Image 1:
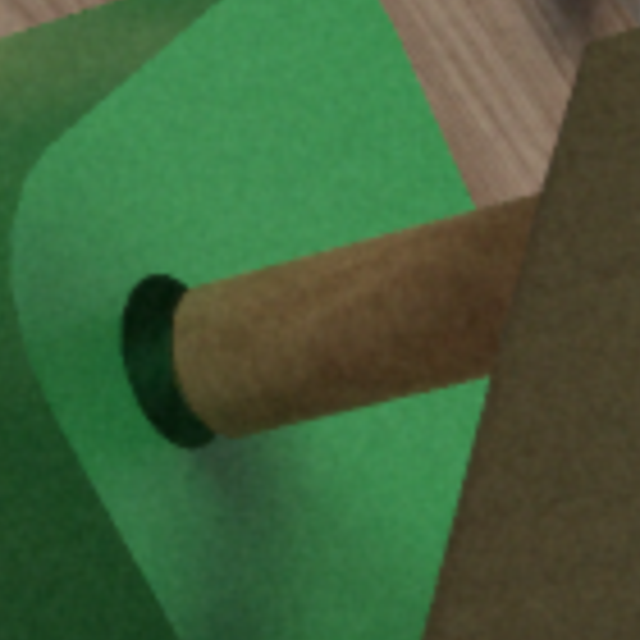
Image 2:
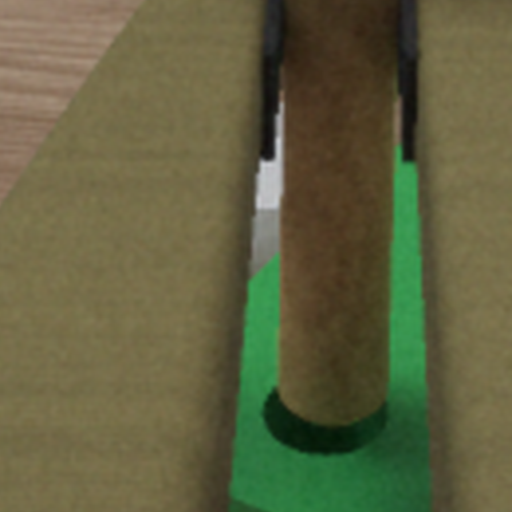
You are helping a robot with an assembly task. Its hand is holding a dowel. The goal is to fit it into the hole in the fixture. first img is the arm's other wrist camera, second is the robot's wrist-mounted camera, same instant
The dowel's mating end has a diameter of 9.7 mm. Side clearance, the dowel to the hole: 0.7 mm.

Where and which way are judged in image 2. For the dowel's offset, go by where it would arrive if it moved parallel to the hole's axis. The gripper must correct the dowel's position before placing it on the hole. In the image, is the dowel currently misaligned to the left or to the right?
To the right
